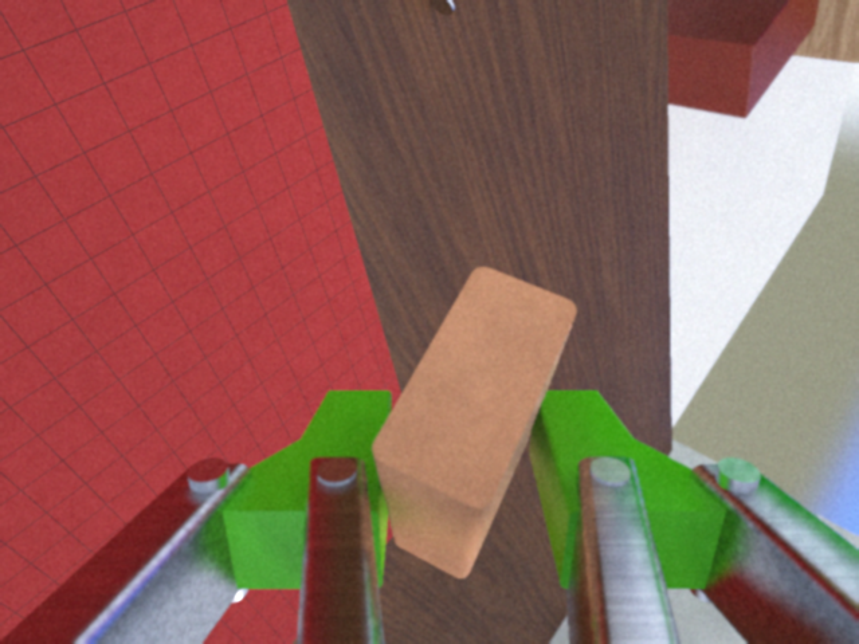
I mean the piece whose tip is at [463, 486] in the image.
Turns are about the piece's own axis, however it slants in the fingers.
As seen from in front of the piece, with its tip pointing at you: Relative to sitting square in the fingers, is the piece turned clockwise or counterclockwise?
Counterclockwise
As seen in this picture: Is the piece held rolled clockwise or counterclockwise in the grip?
Clockwise
